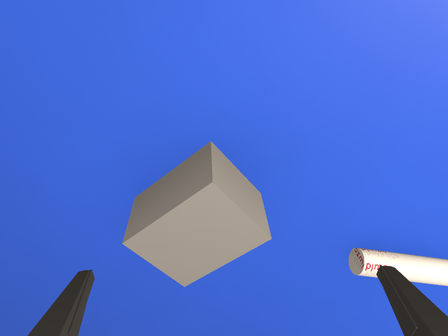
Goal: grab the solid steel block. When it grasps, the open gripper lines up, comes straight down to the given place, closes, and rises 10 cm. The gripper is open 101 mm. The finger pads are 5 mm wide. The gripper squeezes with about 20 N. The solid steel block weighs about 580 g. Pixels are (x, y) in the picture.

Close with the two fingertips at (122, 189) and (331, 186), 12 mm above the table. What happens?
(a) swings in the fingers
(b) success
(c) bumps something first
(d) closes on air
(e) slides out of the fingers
e
